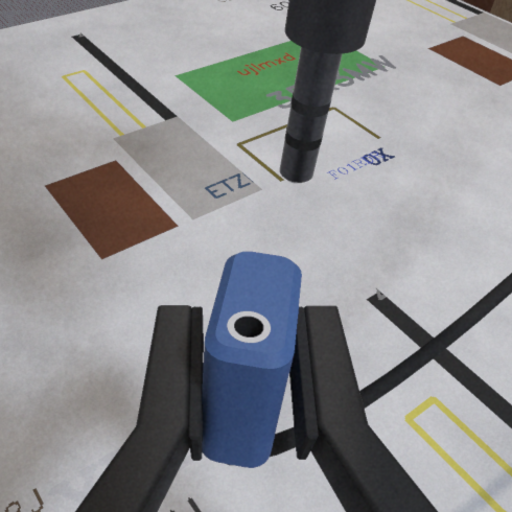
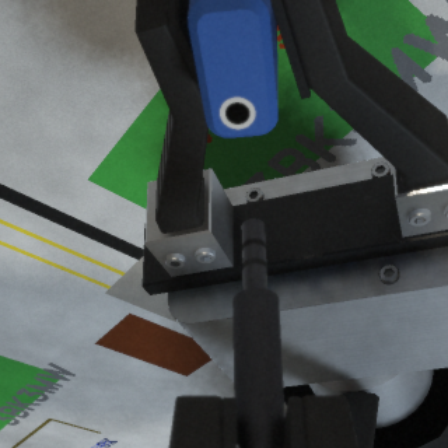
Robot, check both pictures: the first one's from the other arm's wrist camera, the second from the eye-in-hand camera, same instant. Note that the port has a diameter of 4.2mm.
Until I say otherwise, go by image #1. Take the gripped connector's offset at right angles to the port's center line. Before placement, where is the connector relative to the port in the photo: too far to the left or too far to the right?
It's too far to the right.
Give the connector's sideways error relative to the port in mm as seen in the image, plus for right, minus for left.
+3 mm
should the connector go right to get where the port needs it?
no
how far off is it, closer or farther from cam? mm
closer, 2 mm
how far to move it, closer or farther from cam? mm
farther, 2 mm
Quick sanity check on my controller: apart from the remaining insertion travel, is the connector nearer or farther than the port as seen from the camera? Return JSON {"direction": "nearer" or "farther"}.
{"direction": "nearer"}
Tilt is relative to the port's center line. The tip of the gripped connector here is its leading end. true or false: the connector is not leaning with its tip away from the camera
false
